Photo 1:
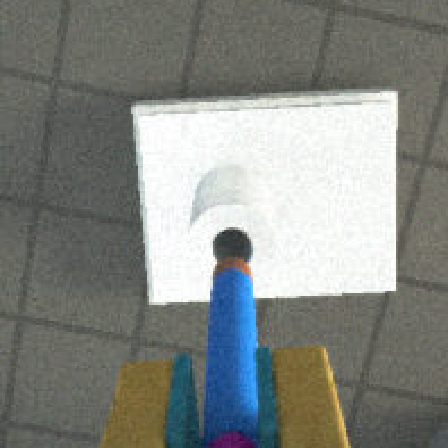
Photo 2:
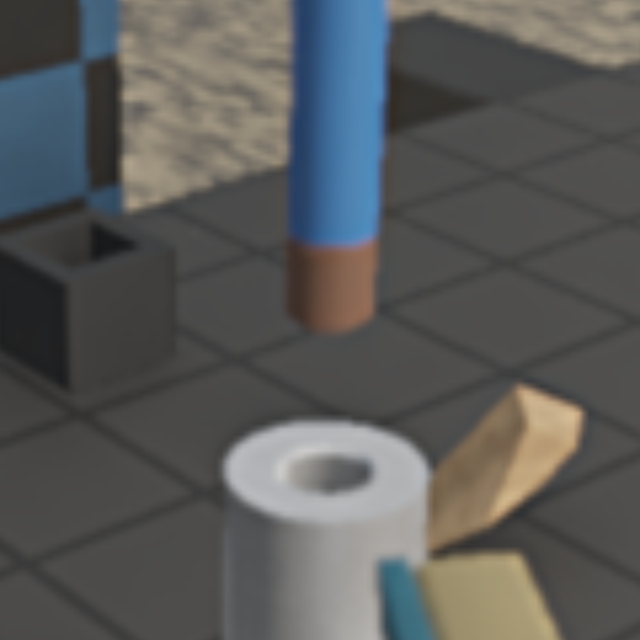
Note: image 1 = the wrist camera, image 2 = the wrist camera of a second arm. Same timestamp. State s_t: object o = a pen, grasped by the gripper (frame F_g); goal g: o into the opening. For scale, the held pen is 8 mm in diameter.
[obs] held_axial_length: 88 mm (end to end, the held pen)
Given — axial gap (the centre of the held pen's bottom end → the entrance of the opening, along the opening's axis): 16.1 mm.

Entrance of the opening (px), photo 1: [231, 249]
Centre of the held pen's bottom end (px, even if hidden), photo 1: [232, 275]
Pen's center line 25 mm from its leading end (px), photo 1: [232, 318]
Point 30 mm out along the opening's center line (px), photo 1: [231, 294]
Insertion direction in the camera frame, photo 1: [0.00, -0.35, 0.94]
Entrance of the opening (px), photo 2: [326, 470]
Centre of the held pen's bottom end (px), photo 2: [328, 319]
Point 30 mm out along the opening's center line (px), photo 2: [337, 172]
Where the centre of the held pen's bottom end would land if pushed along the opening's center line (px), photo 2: [323, 473]
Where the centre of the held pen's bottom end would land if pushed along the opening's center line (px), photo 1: [232, 252]
